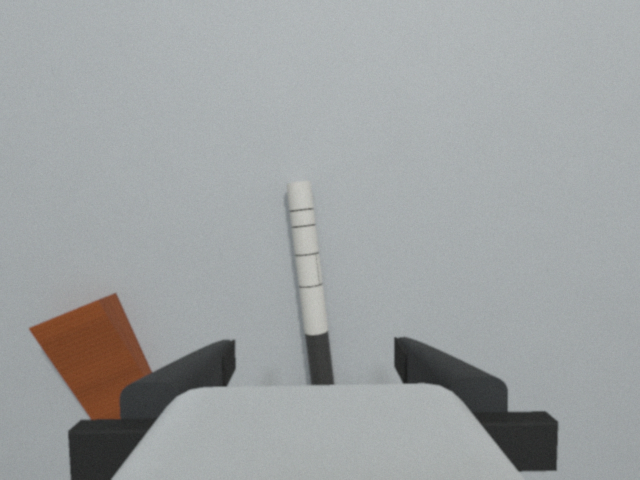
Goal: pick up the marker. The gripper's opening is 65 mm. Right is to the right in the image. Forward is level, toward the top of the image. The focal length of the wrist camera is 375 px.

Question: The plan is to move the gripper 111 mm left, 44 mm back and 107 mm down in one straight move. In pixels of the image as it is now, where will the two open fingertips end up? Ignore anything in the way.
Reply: (109, 360) and (202, 358)

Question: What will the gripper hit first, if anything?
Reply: The wedge

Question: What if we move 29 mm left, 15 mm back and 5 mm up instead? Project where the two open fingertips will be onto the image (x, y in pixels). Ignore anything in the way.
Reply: (160, 395) and (323, 393)

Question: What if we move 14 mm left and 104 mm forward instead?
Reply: (194, 94) and (360, 93)
